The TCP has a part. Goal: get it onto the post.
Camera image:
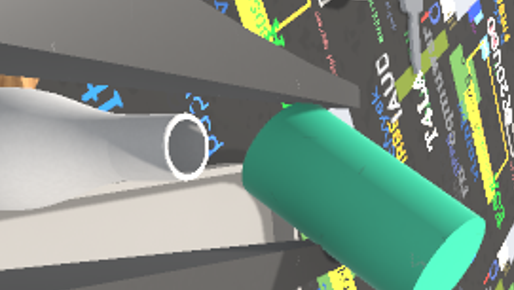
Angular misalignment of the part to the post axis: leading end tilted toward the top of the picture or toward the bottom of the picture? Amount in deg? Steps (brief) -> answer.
Leading end at [283, 147]
30 mm back along its center line: [445, 266]
If it were straight, that would be at [478, 145]
The difference has a component of 120.7 px toward the bottom of the picture
At about 7.57 px/mm, that's 120.7 / 7.57 = 15.9 mm
Its tail end leans asin(15.9 / 30) = 32° that way, so its leading end points toward the top of the picture
So: 32° up
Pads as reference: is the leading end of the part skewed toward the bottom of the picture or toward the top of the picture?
up
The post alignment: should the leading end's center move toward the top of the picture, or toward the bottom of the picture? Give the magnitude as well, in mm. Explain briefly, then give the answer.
Leading end at [283, 147], post at [187, 146]
Gap along the axis ≈ 24.1 mm
Pushed straight on, it lands at [148, 149]
Its miss has a component of 1.8 px toward the bottom of the picture
Scale that way ≈ 6.39 px/mm
Offset = 1.8 / 6.39 = 0.3 mm
So: 0.3 mm up
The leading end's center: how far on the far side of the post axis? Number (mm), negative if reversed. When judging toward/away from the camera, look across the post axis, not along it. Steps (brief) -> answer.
Leading end at [283, 147], post at [187, 146]
Gap along the axis ≈ 24.1 mm
Pushed straight on, it lands at [148, 149]
Its miss has a component of 39.2 px to the near side
Scale that way ≈ 4.49 px/mm
Offset = 39.2 / 4.49 = 8.7 mm
So: -8.7
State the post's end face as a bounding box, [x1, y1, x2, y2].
[163, 113, 209, 180]
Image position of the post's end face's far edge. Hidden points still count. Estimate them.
[209, 146]
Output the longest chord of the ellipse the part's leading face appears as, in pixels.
113
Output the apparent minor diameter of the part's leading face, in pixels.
57
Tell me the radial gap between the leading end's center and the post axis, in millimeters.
8.7
